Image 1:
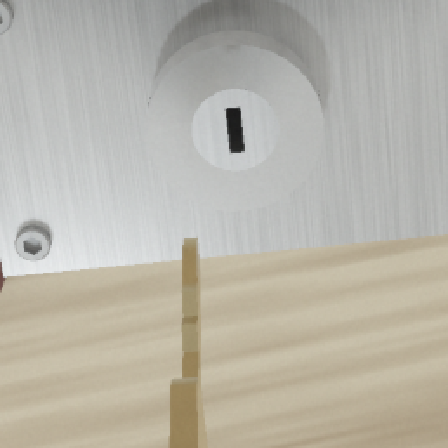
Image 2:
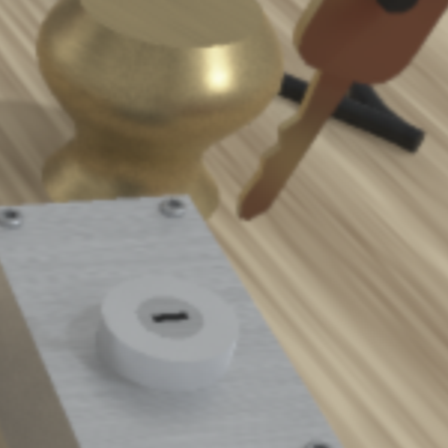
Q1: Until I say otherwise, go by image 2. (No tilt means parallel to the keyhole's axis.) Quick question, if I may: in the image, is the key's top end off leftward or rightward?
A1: It is off 16° rightward.
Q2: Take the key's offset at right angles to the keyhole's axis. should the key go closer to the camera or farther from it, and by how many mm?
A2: farther from the camera, 3.1 mm
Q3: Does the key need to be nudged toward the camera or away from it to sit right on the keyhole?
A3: Away from it
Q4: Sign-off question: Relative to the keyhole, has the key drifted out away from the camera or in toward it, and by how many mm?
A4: In toward the camera, 3.1 mm
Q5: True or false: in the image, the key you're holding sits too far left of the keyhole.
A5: False
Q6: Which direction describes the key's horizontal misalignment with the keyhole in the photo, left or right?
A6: Right
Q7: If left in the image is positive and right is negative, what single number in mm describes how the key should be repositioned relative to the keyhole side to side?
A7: +7.3 mm
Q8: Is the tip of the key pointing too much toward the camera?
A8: Yes
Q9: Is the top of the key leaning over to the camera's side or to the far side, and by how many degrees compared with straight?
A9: To the far side, 8 degrees.
